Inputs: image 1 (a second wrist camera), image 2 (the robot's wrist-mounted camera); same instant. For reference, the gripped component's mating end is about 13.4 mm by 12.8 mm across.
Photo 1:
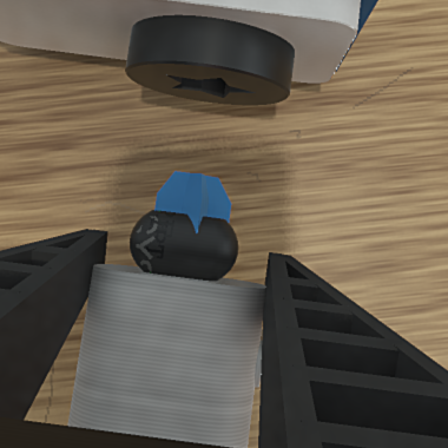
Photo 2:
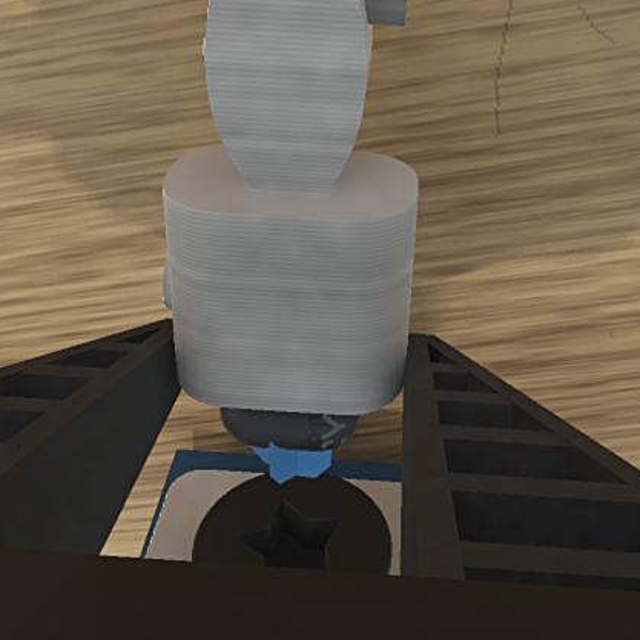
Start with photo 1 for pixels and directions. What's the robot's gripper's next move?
It's lined up and straight, so slide it straight in.
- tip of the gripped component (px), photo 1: [195, 174]
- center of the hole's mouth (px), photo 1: [207, 86]
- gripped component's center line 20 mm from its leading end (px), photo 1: [179, 289]
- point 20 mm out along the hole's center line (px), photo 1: [192, 196]
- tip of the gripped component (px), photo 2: [293, 463]
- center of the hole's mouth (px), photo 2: [293, 542]
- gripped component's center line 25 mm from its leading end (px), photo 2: [292, 320]
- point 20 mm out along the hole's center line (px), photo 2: [293, 443]
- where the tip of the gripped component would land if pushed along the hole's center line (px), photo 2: [293, 542]
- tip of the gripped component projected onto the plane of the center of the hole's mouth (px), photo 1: [207, 86]
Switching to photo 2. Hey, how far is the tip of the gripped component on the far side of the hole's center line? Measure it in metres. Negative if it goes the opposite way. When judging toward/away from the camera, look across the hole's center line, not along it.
0.0000
